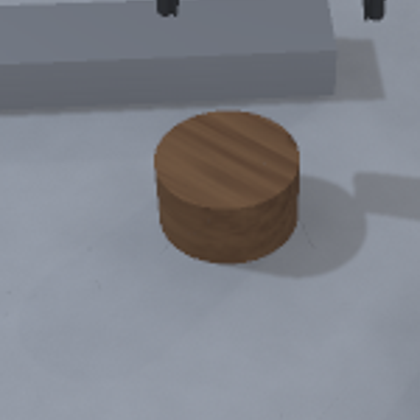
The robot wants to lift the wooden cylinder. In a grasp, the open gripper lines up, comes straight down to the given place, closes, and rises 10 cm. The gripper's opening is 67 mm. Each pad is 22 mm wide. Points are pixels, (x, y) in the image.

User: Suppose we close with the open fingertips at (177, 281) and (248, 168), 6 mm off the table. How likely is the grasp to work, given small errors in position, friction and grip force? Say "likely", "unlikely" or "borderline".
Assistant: unlikely
